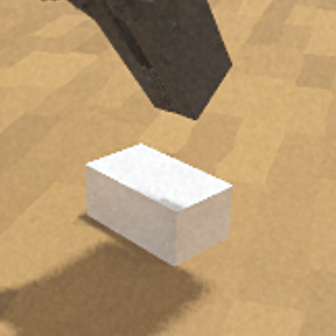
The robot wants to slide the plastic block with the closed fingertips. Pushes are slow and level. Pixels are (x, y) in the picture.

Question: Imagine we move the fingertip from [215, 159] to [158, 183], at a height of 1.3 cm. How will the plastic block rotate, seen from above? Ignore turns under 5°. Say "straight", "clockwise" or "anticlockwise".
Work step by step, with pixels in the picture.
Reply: In the picture, it goes mostly left.
The center of mass is at [156, 200].
The push's line passes above the center of mass.
Pushing left, above the center of mass, turns it counterclockwise.
Answer: anticlockwise
